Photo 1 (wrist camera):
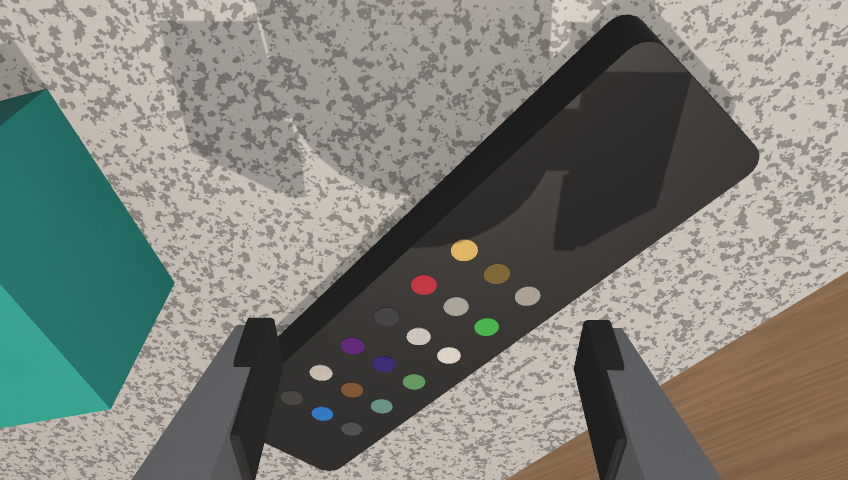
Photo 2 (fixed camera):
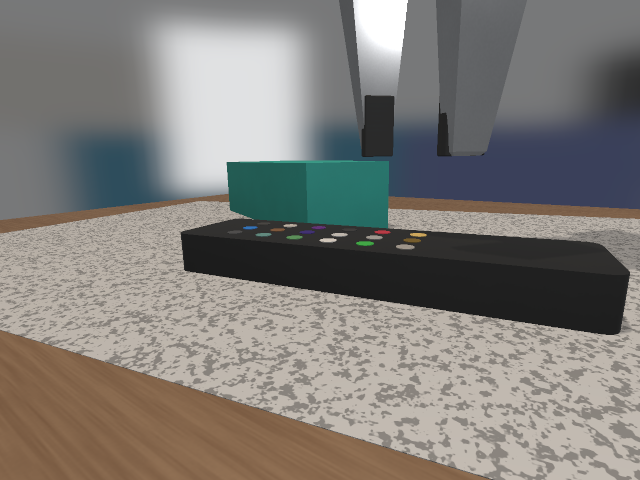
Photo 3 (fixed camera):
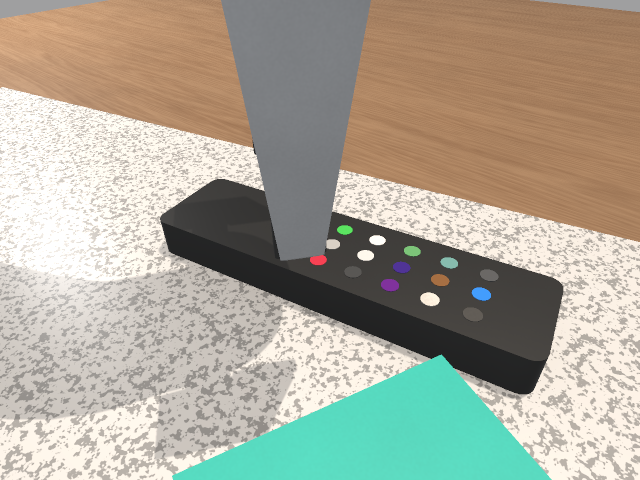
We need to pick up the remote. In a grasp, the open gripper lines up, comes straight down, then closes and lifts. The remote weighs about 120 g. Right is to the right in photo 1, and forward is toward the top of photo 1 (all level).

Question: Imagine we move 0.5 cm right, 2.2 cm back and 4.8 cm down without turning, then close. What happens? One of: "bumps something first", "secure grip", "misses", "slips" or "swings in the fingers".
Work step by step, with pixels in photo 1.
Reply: Open fingertips: (337, 278) and (553, 280)
Their height above the table: 0.4 cm
Way in: a finger hits the remote at (566, 292).
Answer: bumps something first
